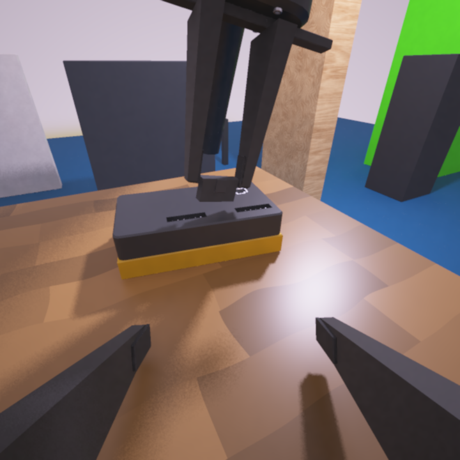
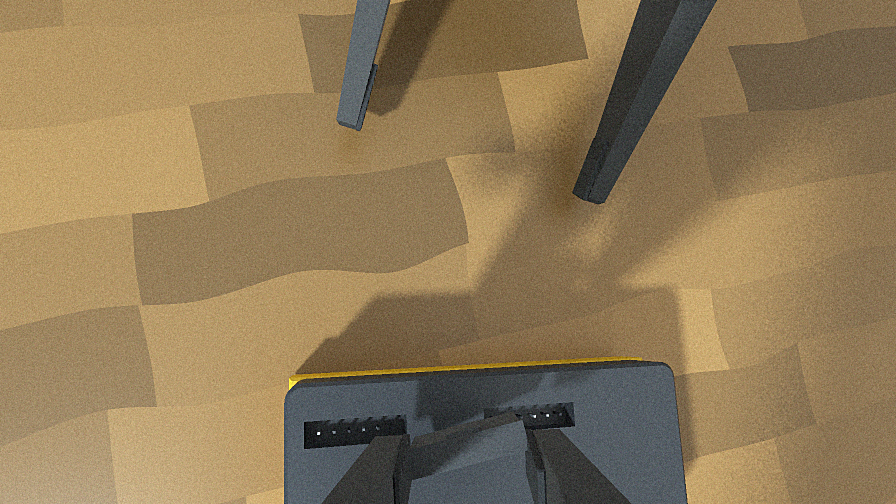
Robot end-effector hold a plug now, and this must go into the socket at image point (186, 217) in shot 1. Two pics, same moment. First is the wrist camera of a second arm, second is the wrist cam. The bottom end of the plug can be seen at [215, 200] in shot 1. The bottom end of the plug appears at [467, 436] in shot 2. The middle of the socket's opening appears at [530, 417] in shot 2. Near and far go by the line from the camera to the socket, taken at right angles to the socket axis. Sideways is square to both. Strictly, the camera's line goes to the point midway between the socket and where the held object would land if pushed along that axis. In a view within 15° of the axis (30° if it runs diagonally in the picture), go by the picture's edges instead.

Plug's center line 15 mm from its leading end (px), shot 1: [219, 180]
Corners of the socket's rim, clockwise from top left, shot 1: [166, 217], [204, 212], [207, 216], [167, 222]
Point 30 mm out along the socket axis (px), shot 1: [183, 177]
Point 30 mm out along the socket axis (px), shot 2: [571, 434]
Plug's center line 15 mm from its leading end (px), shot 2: [467, 447]
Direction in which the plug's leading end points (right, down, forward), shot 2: [0.03, 0.15, 0.99]
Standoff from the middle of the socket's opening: 9.8 mm
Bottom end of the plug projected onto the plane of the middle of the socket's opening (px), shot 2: [459, 430]
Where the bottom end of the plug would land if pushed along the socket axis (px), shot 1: [215, 211]

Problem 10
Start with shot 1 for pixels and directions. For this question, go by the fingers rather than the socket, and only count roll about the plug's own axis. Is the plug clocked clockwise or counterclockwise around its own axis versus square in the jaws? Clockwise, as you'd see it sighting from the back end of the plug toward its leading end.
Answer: Counterclockwise

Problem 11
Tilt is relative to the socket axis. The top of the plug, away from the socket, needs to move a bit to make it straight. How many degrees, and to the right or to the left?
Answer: 13° to the left

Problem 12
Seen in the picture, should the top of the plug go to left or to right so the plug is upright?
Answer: left

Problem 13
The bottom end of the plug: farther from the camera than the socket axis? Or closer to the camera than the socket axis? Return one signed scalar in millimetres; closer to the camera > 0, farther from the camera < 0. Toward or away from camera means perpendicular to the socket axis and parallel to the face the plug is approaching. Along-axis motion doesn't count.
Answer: -6.0

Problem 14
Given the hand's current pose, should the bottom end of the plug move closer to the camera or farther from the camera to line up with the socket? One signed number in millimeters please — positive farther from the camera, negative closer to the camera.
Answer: -6.0

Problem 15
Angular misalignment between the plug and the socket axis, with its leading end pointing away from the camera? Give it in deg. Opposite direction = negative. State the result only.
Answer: -3

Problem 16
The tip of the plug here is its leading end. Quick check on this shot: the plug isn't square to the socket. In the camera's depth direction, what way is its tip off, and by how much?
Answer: Toward the camera, 3°

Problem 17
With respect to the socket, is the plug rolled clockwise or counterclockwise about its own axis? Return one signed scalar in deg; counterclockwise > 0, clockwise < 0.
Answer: 12
